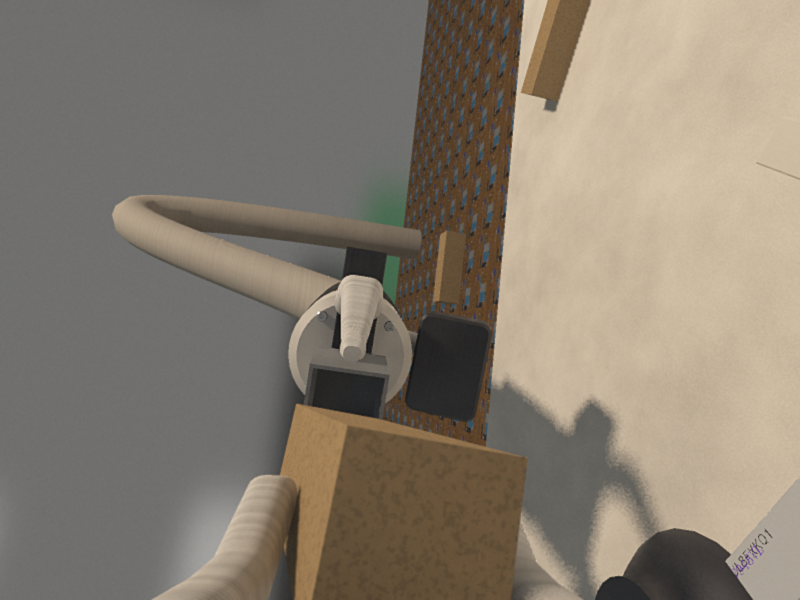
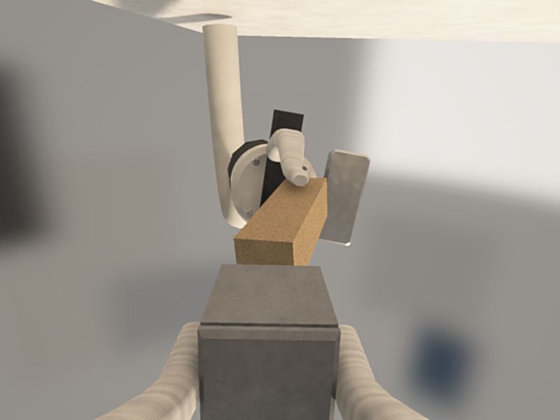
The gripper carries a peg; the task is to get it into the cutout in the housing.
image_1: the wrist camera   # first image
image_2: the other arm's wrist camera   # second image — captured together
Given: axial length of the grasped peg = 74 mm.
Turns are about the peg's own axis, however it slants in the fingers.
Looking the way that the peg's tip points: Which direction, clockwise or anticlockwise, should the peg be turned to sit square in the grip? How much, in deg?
Anticlockwise, 9 degrees

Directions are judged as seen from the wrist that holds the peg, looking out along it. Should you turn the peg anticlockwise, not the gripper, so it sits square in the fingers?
Yes

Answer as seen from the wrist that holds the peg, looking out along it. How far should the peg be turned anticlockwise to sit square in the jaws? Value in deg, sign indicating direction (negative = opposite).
+9

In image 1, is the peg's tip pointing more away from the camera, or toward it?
Away
